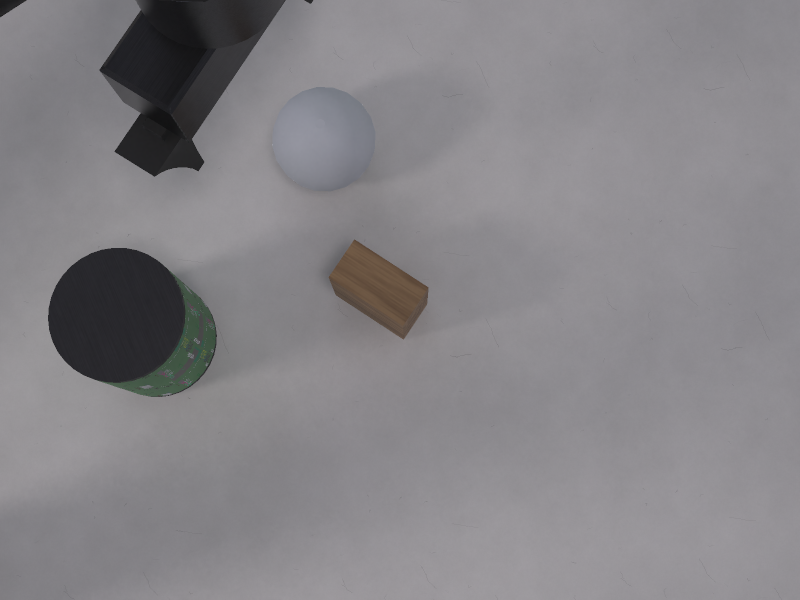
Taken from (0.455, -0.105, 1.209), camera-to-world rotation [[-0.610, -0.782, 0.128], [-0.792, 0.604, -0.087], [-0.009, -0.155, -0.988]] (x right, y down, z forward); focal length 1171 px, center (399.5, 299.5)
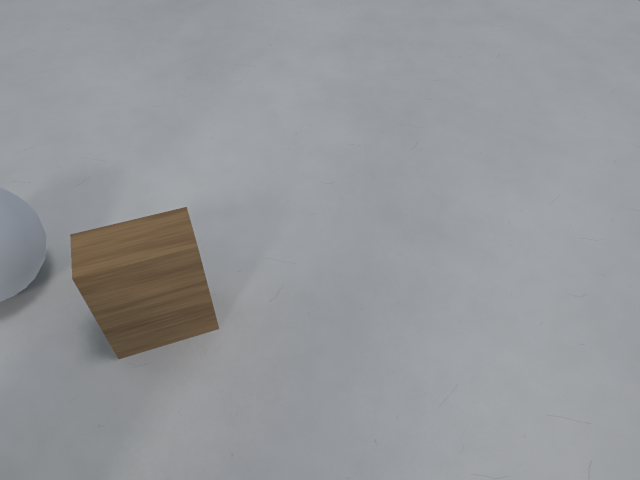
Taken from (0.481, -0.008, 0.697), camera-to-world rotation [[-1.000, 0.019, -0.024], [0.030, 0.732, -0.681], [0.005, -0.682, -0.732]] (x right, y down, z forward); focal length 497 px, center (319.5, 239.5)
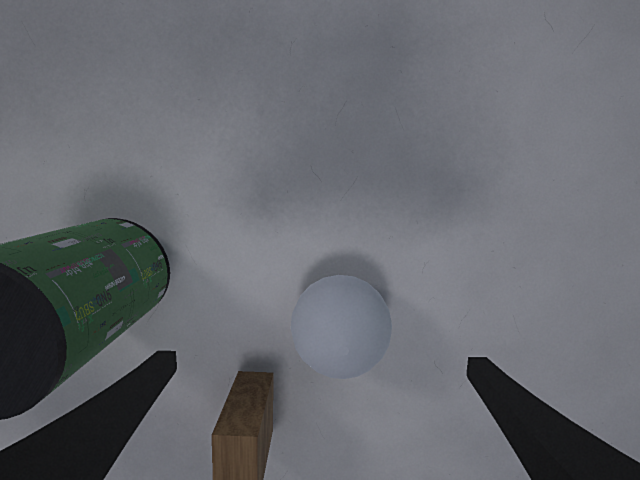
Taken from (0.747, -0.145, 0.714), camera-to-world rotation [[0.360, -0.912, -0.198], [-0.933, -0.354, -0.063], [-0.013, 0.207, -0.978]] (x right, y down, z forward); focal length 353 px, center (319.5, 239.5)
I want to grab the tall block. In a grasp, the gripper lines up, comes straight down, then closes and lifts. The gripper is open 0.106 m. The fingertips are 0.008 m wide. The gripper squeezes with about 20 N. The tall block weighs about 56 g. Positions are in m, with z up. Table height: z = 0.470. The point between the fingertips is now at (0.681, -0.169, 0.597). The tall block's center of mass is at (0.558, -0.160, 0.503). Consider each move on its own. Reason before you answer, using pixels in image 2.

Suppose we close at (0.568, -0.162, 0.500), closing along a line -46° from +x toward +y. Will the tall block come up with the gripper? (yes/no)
Open fingertips: (81, 234) and (195, 355)
Their height above the table: 0.030 m
Way in: clear.
The fingers overlap it by 0.036 m from their tips.
Width at the pads: 0.035 m
Once gripped, the pads press on it about 10° from head-on.
Weight: about 56 g
Center of mass: (151, 285), 0.007 m horizontally from the middle of where it's gripped
The pads can hold that.
Answer: yes

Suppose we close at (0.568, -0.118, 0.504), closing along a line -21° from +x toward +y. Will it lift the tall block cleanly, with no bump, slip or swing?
Open fingertips: (9, 328) and (218, 403)
Their height above the table: 0.034 m
Way in: clear.
Between the pads: nothing. They close 0.012 m to the side of it.
Answer: No

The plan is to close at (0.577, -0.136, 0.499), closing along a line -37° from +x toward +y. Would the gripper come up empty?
Open fingertips: (34, 280) and (183, 396)
Their height above the table: 0.029 m
Way in: clear.
The fingers overlap it by 0.037 m from their tips.
They only catch its edge, so the first finger pushes it aside.
Answer: Yes.

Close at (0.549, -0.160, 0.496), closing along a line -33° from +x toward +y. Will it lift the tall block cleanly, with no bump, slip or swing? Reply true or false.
Open fingertips: (98, 253) and (258, 342)
Their height above the table: 0.026 m
Way in: clear.
The fingers overlap it by 0.039 m from their tips.
Width at the pads: 0.042 m
Once gripped, the pads press on it about 5° from head-on.
Weight: about 56 g
Center of mass: (151, 285), 0.005 m horizontally from the middle of where it's gripped
The pads can hold that.
Answer: true

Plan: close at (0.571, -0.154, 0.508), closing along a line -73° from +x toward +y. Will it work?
Open fingertips: (113, 216) and (126, 389)
Their height above the table: 0.038 m
Way in: clear.
The fingers overlap it by 0.028 m from their tips.
Width at the pads: 0.027 m
Once gripped, the pads press on it head-on.
Weight: about 56 g
Center of mass: (151, 285), 0.014 m horizontally from the middle of where it's gripped
The pads can hold that.
Answer: Yes.
